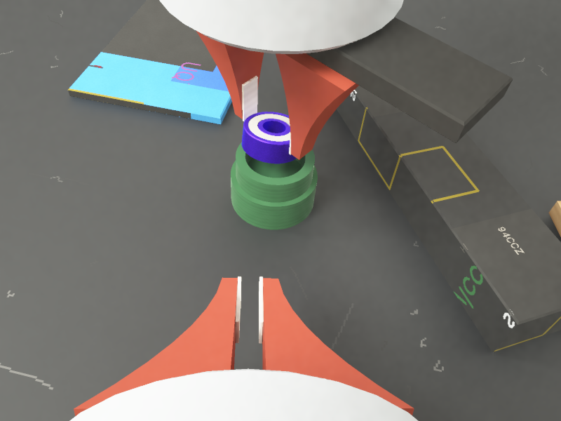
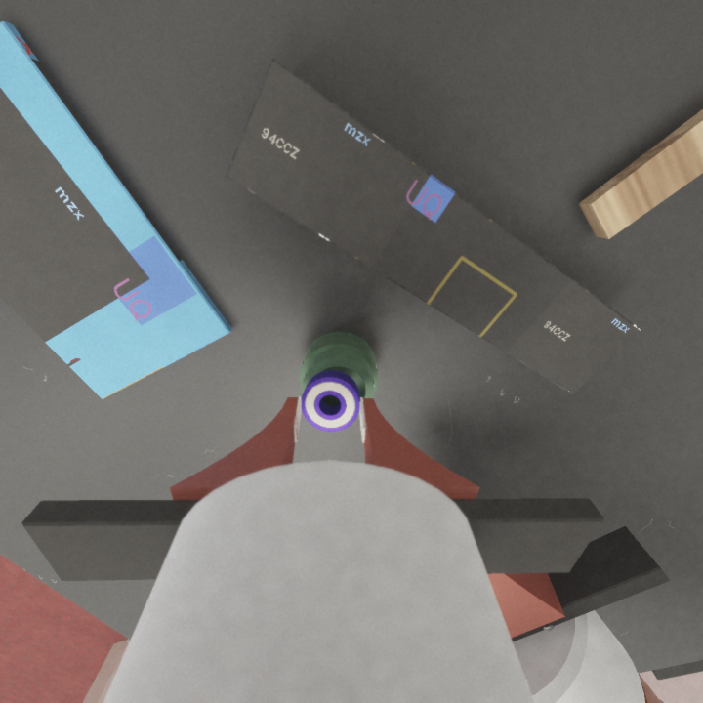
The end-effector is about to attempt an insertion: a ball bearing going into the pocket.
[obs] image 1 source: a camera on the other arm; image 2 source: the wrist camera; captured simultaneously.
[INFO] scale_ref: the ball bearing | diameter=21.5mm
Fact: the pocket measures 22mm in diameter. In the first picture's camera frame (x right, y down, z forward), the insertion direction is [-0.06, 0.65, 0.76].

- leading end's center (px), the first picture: (271, 146)
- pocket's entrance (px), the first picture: (275, 156)
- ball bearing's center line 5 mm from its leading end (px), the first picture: (273, 134)
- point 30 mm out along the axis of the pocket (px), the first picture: (280, 86)
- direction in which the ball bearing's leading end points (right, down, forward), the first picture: [-0.13, 0.76, 0.64]
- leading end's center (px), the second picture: (332, 396)
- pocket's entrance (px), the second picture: (338, 391)
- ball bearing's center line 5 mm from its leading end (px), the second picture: (331, 401)
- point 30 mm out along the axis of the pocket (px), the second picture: (333, 442)
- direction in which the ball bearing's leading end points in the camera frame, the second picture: [0.04, -0.27, 0.96]
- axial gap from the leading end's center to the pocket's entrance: 4 mm
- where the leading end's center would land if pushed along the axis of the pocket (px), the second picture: (332, 391)
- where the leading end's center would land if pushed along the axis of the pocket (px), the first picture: (271, 153)

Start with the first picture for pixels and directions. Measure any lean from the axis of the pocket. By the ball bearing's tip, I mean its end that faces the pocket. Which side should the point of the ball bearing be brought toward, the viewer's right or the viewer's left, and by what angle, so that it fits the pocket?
The viewer's right, 4°

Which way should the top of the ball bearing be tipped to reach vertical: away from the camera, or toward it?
toward

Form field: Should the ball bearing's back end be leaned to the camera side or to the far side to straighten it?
The back end should be leaned 9° to the camera side.

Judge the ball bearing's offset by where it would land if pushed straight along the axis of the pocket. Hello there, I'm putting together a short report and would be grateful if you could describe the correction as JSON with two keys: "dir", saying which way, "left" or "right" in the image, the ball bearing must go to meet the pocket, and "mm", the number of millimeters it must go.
{"dir": "right", "mm": 2}

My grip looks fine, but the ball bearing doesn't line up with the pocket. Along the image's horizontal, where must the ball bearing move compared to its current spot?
To the right of it.

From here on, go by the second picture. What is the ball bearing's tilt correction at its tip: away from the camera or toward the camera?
The tip needs 9° toward the camera.

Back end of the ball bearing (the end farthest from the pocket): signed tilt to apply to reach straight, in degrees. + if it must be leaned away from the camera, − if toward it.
9°

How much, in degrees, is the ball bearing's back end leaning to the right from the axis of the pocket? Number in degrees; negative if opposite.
-3

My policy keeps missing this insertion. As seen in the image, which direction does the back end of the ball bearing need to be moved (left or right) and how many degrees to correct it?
Right, 3 degrees
